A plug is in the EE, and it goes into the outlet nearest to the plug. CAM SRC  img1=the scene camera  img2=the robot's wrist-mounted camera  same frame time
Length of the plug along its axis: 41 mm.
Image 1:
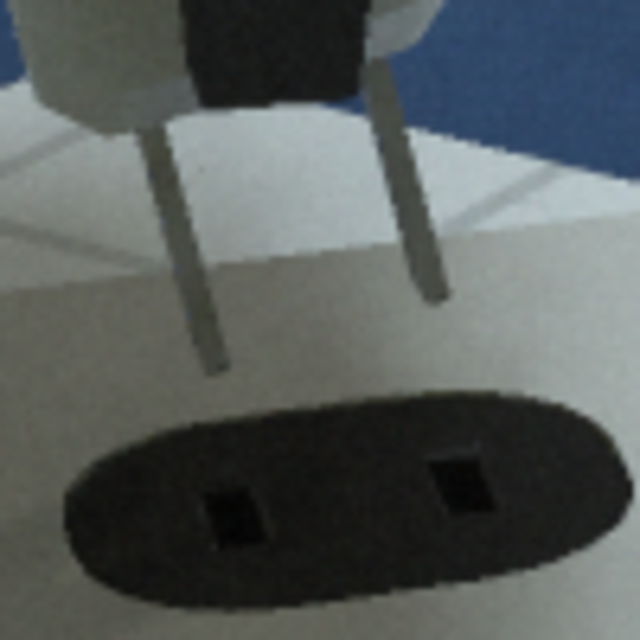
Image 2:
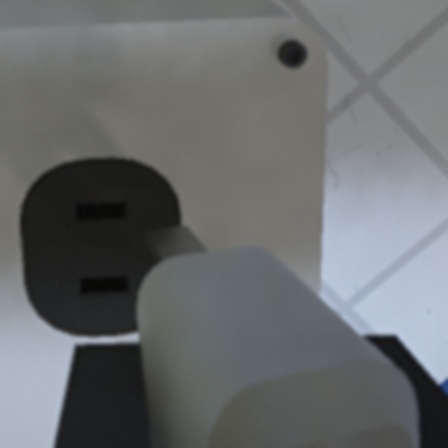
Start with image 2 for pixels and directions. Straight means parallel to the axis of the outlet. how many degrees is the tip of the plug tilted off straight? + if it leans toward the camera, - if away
-11°
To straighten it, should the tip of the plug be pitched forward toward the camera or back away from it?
The tip should be pitched forward toward the camera.
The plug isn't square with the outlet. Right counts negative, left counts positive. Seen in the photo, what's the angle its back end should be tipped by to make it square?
12°
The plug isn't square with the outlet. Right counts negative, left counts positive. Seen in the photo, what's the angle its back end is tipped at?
-12°
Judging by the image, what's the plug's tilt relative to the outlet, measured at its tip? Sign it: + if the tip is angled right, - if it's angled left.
-12°
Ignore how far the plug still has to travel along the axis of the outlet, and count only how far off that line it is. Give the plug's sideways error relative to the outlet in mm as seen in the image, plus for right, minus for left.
+9.3 mm
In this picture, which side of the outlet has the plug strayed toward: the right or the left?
It has strayed toward the right.
